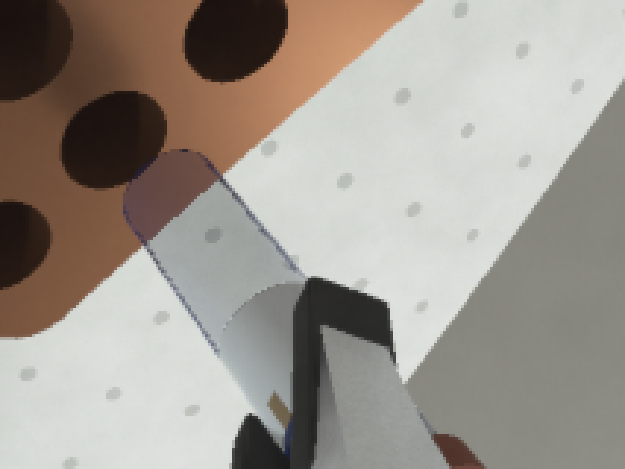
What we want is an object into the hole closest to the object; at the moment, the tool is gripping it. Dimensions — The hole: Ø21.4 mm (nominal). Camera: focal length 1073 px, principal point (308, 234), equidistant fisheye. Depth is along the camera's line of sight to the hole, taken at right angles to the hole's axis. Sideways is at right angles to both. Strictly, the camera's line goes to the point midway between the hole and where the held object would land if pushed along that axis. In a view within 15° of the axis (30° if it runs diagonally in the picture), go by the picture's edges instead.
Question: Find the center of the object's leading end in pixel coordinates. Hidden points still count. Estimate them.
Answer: (168, 191)
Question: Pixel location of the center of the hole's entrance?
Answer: (114, 140)
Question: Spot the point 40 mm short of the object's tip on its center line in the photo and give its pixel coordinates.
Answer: (275, 333)
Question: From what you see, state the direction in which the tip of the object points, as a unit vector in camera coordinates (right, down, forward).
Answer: [-0.48, -0.55, 0.68]
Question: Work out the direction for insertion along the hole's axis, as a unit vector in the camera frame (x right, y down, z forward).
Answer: [-0.48, -0.59, 0.65]
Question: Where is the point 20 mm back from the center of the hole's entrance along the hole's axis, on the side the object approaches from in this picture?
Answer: (155, 202)
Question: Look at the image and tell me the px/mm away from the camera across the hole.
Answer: 4.2
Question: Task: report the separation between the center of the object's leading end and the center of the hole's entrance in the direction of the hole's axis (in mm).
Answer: 18.5 mm
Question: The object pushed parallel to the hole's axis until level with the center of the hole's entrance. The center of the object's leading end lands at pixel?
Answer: (129, 135)
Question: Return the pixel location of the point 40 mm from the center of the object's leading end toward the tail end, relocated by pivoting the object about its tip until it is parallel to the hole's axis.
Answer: (276, 343)
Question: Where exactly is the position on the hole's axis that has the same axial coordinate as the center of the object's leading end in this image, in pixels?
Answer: (152, 197)
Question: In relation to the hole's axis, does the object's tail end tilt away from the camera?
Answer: no
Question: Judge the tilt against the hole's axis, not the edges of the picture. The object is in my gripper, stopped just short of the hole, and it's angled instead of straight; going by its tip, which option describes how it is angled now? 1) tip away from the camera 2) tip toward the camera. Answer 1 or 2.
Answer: 1
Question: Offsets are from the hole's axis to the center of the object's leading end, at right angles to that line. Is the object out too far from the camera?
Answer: Yes
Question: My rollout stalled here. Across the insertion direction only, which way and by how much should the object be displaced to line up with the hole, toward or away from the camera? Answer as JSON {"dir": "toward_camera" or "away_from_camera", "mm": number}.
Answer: {"dir": "toward_camera", "mm": 1.1}
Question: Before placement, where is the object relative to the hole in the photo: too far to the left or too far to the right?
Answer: It's too far to the right.
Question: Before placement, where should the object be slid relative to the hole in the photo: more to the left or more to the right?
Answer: It should be slid more to the left.
